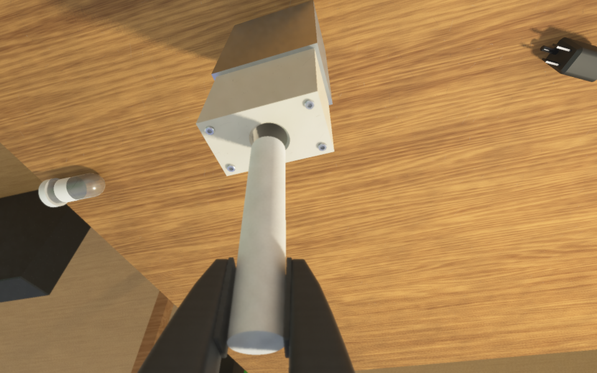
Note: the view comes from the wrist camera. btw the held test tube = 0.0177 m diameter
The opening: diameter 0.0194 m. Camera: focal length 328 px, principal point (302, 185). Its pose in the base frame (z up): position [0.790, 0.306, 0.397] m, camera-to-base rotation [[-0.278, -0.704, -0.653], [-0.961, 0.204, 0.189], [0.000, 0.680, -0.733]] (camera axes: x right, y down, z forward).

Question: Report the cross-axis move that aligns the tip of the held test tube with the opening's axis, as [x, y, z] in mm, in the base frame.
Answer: [-0.1, 0.0, 0.0]
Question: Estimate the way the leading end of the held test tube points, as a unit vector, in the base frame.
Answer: [0.01, 0.04, -1.00]
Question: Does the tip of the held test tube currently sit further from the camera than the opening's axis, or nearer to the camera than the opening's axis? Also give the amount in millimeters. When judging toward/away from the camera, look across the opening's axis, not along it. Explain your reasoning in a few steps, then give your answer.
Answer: Leading end at (268, 149), opening at (269, 139)
Gap along the axis ≈ 9.0 mm
Pushed straight in, it lands at (269, 139)
Its miss has a component of 0.2 px nearer to the camera
Scale that way ≈ 1.52 px/mm
Offset = 0.2 / 1.52 = 0.1 mm
Final answer: 0.1 mm nearer
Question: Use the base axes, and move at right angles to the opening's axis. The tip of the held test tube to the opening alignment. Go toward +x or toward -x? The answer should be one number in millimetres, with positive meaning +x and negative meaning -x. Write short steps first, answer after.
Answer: Move to the right ≈ 0.0 mm, along [-0.44, -0.90, 0.00]
Move further from the camera ≈ 0.1 mm, along [-0.90, 0.44, 0.00]
x: 0.0 × -0.44 + 0.1 × -0.9 = -0.1 mm
Final answer: -0.1
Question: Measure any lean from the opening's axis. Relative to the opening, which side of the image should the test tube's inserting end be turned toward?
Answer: Right
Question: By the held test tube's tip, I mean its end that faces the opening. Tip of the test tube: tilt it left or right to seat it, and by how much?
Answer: Right by 2°
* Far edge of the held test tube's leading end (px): (266, 161)
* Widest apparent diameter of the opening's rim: 36 px
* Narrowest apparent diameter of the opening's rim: 29 px
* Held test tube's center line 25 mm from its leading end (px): (266, 181)
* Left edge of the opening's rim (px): (251, 137)
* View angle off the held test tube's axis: 37°
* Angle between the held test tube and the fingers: 2°
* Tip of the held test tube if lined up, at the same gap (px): (268, 149)
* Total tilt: 2°
